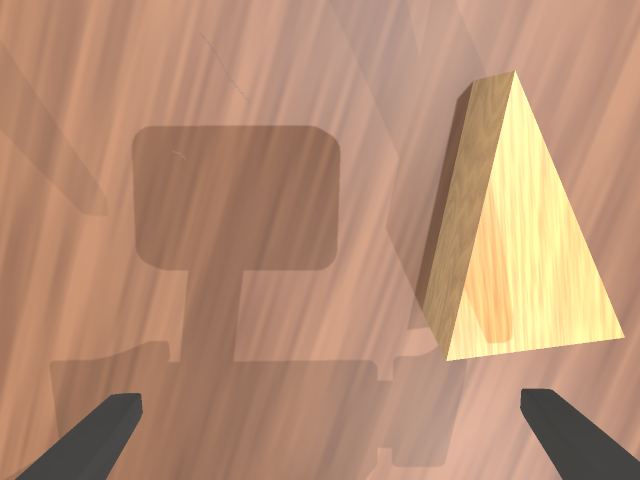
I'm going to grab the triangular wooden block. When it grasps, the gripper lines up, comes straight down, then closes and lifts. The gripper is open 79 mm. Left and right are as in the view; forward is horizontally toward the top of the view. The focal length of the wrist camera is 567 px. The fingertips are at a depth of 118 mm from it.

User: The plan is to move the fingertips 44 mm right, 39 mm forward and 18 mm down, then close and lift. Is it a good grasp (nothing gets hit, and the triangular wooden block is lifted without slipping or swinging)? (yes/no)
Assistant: yes
